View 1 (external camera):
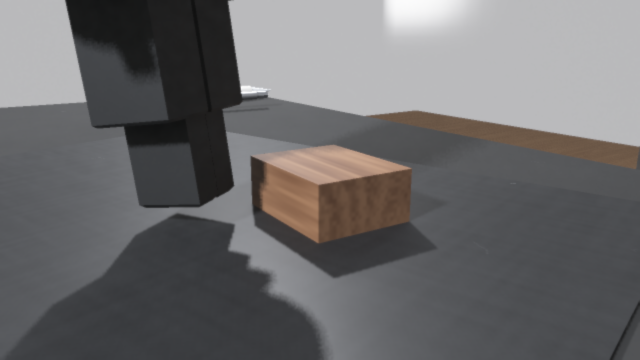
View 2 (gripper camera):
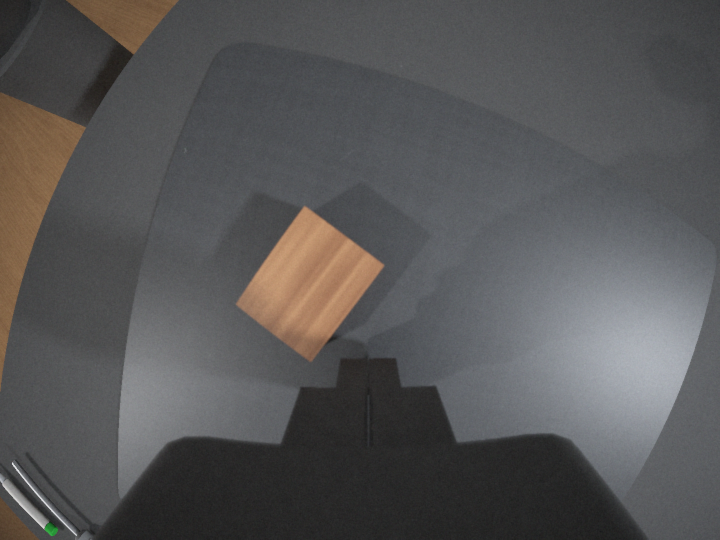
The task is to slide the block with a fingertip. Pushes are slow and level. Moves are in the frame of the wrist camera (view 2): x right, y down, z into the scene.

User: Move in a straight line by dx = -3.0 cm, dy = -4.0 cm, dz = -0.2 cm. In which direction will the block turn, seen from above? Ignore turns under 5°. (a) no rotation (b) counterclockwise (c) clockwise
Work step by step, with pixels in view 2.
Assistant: The push goes from [368, 381] to [292, 285].
In view 2, it goes mostly up.
The center of mass is at [310, 283].
The push's line passes left of the center of mass.
Pushing up, left of the center of mass, turns it clockwise.
Answer: c

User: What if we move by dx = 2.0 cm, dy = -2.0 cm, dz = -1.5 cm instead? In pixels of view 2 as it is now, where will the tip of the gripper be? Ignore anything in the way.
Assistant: [424, 341]
